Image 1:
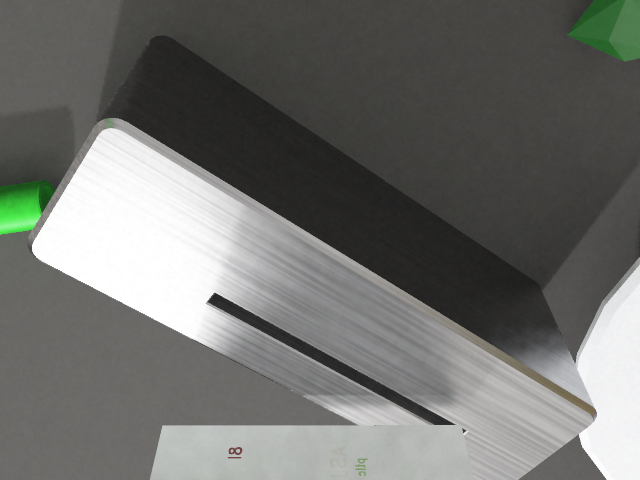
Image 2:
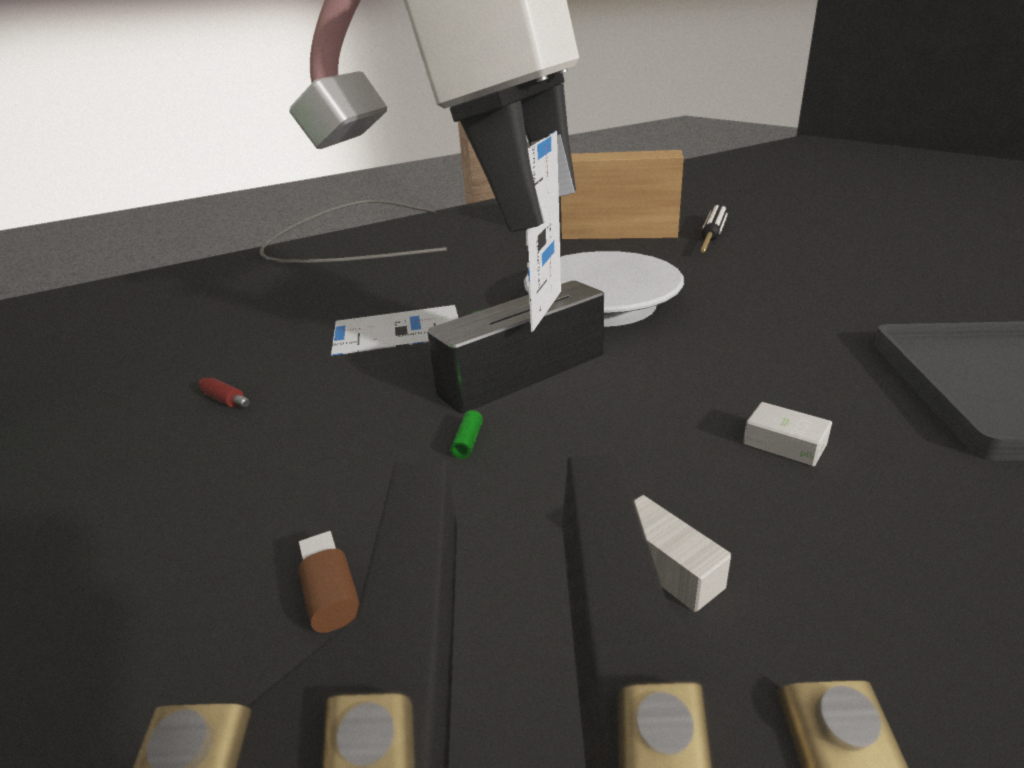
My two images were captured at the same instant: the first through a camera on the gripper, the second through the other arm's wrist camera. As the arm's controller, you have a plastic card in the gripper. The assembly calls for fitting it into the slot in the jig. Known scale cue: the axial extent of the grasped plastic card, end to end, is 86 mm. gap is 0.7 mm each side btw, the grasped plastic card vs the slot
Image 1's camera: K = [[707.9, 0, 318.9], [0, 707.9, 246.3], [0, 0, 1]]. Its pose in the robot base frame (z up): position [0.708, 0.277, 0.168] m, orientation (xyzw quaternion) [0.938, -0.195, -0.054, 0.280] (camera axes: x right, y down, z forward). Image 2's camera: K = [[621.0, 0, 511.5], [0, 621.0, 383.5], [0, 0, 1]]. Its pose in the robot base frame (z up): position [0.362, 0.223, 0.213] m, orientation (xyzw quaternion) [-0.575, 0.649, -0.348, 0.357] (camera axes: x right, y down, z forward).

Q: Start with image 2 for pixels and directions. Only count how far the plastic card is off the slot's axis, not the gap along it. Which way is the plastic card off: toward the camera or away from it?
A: Toward the camera, 9 mm.
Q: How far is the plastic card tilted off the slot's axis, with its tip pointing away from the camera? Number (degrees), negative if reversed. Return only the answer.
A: 0
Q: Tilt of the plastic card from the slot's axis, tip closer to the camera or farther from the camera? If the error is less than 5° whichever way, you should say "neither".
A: neither
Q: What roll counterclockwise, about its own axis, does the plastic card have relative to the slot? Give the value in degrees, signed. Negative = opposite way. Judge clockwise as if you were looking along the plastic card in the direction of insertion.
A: +36
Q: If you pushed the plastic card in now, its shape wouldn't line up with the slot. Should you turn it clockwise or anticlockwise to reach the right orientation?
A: Turn it clockwise.
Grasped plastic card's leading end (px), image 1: (312, 426)
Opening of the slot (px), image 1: (346, 372)
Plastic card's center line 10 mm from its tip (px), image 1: (312, 471)
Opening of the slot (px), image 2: (531, 309)
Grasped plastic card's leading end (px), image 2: (547, 310)
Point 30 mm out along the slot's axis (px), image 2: (528, 256)
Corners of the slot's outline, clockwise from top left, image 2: (488, 322), (568, 295), (571, 296), (491, 324)
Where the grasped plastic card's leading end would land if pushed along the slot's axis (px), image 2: (547, 315)
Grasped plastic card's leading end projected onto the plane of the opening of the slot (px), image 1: (312, 414)
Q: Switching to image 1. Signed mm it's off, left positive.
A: 6 mm
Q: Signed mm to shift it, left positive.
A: -6 mm
